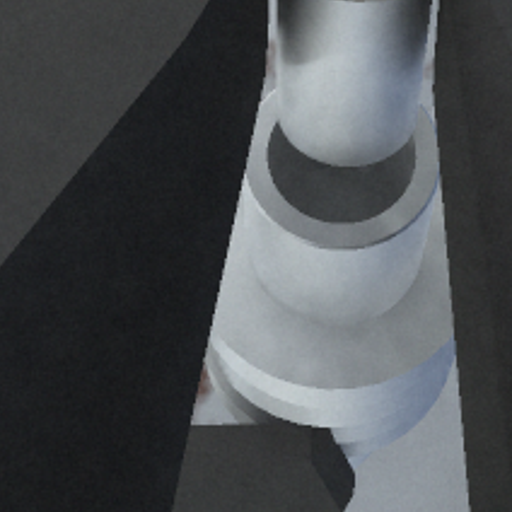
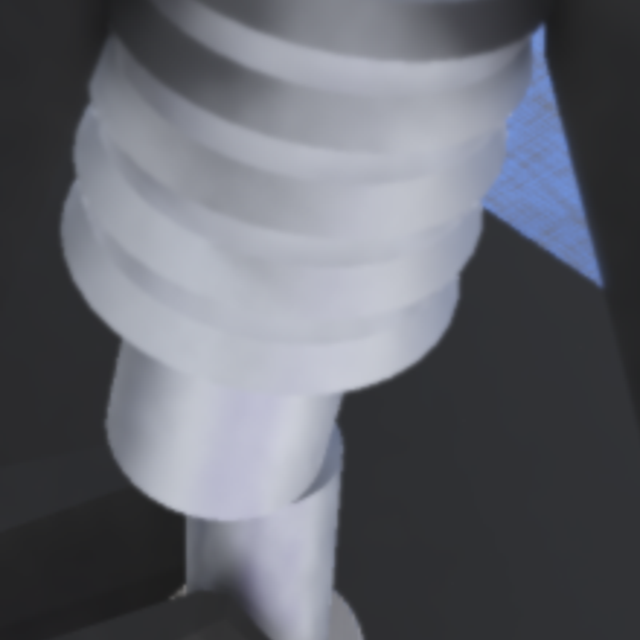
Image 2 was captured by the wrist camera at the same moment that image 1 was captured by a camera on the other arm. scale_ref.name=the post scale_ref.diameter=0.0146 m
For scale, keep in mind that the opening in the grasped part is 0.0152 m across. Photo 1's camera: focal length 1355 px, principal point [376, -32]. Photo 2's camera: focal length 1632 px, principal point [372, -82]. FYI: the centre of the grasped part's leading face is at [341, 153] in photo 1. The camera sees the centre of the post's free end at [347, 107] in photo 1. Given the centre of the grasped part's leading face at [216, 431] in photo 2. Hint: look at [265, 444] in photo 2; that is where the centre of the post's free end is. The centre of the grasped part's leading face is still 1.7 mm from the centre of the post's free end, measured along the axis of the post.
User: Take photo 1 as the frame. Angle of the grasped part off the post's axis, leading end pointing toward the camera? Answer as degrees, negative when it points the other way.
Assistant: 9
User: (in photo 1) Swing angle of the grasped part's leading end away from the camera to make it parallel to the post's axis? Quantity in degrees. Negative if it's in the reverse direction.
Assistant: 9
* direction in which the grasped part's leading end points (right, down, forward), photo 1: [0.05, -0.54, -0.84]
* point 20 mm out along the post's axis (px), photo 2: [272, 282]
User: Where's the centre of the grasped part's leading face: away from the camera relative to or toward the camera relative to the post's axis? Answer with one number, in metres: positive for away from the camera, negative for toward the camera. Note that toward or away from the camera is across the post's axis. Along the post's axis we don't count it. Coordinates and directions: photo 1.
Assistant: -0.0046
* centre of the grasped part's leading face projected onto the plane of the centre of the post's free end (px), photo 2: [216, 444]
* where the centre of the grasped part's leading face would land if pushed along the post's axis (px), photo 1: [342, 144]
